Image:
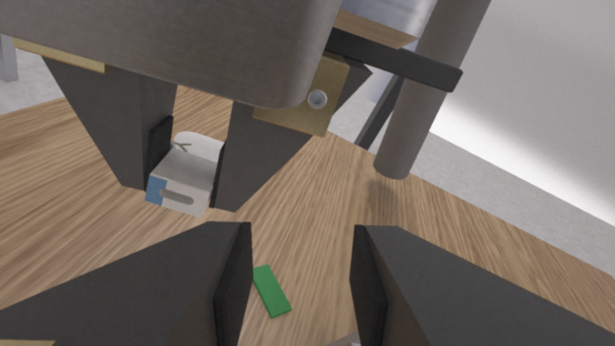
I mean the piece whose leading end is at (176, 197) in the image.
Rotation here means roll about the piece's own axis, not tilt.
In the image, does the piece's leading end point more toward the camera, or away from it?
toward
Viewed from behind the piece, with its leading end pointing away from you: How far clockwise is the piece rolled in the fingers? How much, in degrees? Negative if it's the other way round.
-5
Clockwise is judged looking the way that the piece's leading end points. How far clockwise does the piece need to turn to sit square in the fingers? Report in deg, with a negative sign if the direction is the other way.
5
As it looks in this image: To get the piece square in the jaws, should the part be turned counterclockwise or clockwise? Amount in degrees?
counterclockwise, 5°
